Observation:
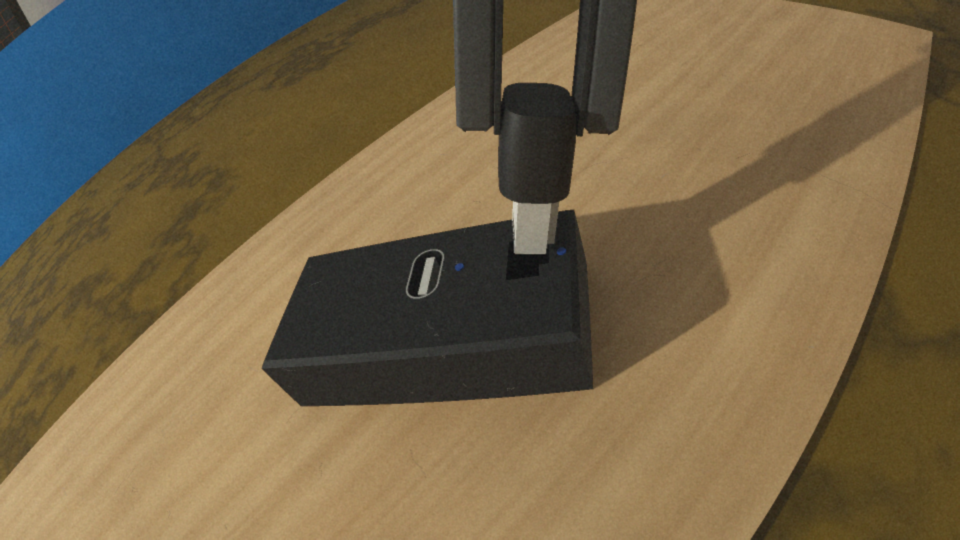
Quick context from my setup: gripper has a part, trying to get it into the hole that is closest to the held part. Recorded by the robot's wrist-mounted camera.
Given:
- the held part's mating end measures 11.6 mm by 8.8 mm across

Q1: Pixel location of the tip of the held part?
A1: [528, 237]
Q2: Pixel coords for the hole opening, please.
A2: [523, 257]
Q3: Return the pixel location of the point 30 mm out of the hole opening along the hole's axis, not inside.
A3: [482, 144]
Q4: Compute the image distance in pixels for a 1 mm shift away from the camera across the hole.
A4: 3.0
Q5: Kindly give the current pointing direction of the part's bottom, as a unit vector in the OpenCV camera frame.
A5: [0.00, 0.72, 0.69]
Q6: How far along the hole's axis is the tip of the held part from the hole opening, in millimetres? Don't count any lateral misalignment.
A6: 2.8 mm
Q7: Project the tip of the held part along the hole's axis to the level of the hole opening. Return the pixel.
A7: [531, 246]
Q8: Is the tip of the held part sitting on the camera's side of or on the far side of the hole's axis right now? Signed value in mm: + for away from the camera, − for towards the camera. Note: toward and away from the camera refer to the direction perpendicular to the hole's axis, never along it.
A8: 2.8
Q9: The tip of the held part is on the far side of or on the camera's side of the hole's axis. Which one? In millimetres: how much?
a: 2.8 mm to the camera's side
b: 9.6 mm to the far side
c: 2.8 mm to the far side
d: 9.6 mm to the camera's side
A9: c
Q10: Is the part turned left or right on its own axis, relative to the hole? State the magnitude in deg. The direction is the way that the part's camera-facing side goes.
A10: 6 deg right
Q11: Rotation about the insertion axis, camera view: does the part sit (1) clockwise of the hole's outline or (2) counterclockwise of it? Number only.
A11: 2
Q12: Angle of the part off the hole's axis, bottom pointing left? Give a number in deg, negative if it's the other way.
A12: 18
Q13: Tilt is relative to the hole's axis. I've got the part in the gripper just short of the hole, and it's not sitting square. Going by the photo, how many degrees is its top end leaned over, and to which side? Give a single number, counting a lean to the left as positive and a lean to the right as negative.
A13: -18°
